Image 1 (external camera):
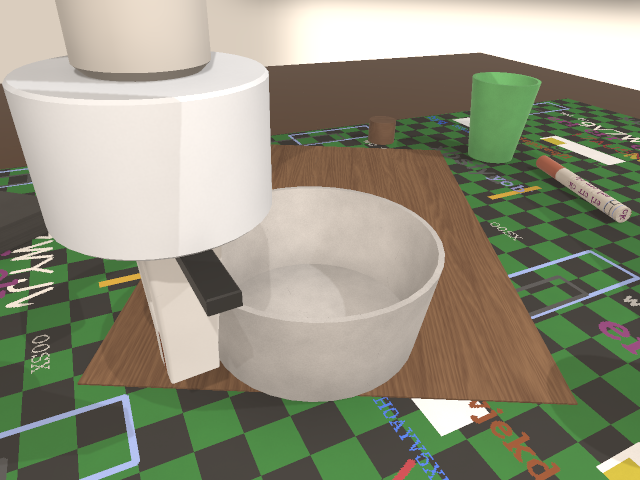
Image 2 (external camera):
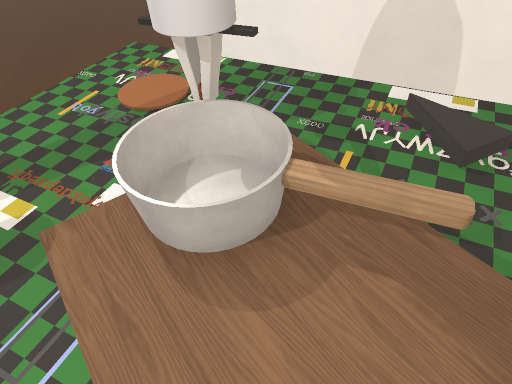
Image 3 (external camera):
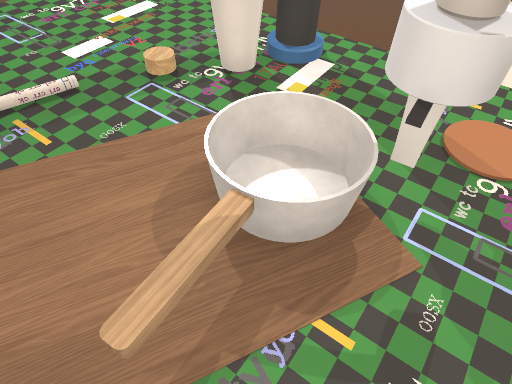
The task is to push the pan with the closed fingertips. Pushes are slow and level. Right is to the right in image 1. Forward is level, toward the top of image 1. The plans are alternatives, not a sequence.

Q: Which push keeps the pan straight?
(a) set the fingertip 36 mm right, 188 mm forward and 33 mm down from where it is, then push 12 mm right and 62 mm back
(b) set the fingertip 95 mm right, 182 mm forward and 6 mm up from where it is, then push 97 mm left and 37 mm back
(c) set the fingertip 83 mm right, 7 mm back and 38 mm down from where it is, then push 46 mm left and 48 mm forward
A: (a)
